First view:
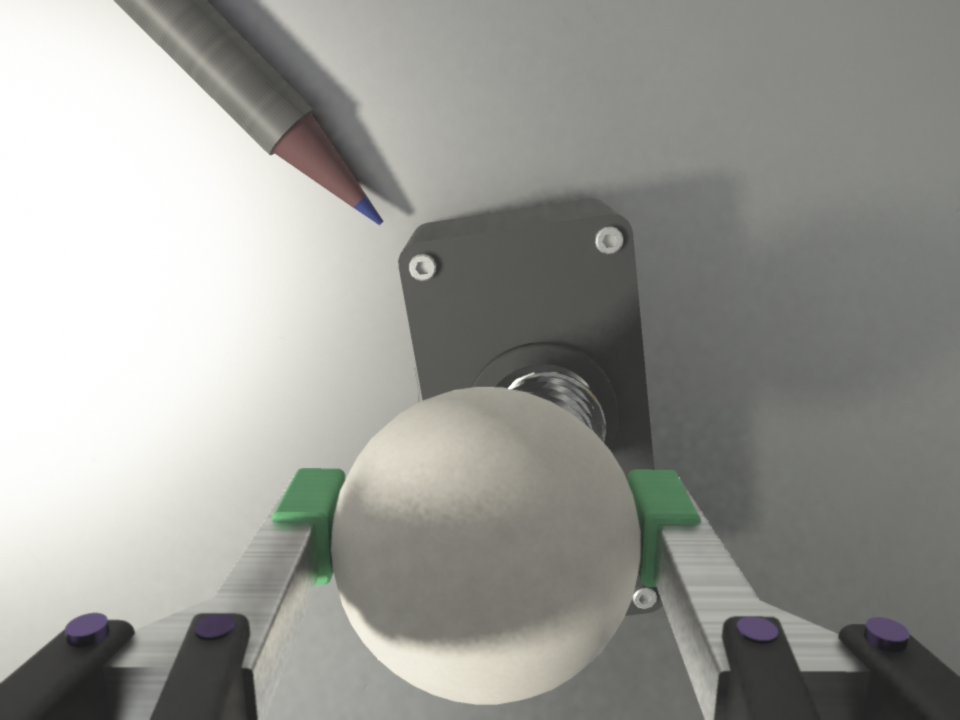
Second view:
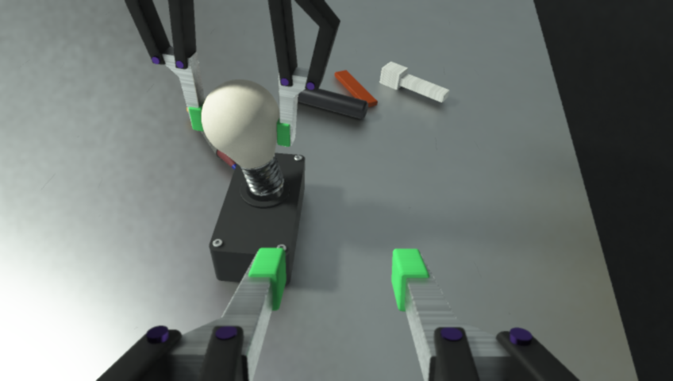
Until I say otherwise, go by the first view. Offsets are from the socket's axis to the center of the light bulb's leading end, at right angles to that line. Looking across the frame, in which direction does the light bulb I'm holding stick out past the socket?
To the right.

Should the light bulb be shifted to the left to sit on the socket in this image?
Yes

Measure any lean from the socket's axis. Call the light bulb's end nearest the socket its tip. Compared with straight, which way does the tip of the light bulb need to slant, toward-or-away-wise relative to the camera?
Toward the camera

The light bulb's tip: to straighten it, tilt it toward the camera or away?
Toward, by 4.5°.

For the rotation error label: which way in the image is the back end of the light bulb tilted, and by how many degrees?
Left, 14.9°
